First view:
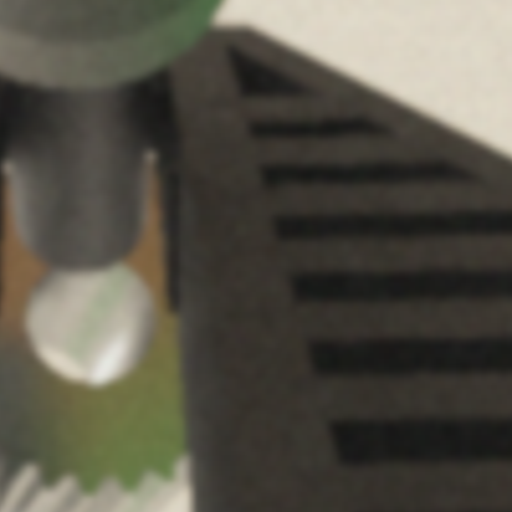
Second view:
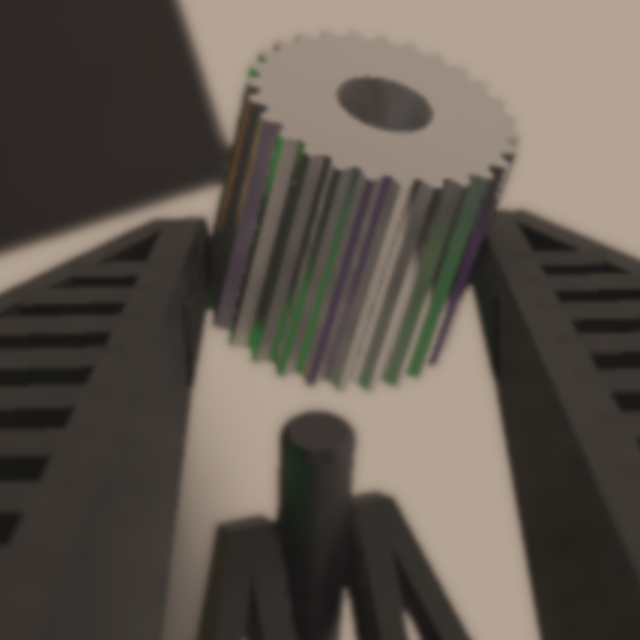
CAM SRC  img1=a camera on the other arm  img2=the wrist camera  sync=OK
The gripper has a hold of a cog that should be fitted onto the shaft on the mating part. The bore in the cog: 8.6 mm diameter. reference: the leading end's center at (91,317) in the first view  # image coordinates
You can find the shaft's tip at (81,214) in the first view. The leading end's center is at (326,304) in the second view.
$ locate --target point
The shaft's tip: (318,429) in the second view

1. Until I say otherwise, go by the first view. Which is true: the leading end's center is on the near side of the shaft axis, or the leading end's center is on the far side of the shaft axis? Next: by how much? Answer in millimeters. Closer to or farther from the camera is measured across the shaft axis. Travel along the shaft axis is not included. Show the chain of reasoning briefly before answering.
The first view: leading end at (91,317), shaft at (81,214)
The second view: leading end at (326,304), shaft at (318,429)
Let g be the gap along the axis, d the offset away from the first view's camera, and s the offset to the right in the first view
s ≈ 0.5 mm
In the first view it looks 6.9 mm out along the axis: 0.29 g - 0.96 d + 0.01 s = 6.9
In the second view it looks 11.8 mm out along the axis: 0.71 g + 0.66 d - 0.24 s = 11.8
Solving: g = 18.3 mm, d = -1.6 mm
=> 1.6 mm to the near side
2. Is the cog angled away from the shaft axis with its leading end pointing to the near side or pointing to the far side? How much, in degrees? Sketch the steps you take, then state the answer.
Leading end at (91,317)
20 mm back along its center line: (44,395)
If it were straight, that would be at (92,386)
The difference has a component of 9.2 px to the near side
At about 13.39 px/mm, that's 9.2 / 13.39 = 0.7 mm
Its back end leans asin(0.7 / 20) = 2° that way, so its leading end points to the far side
=> 2° to the far side
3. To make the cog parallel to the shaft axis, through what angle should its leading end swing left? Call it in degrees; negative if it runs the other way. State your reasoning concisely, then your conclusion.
Leading end at (91,317)
20 mm back along its center line: (44,395)
If it were straight, that would be at (92,386)
The difference has a component of 48.0 px left
At about 13.69 px/mm, that's 48.0 / 13.69 = 3.5 mm
Its back end leans asin(3.5 / 20) = 10° that way, so its leading end points right
=> 10
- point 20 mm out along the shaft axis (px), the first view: (83,299)
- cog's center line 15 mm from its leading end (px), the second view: (363,177)
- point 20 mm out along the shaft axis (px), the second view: (327,278)
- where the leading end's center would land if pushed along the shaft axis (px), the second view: (318,442)
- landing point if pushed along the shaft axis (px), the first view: (90,241)
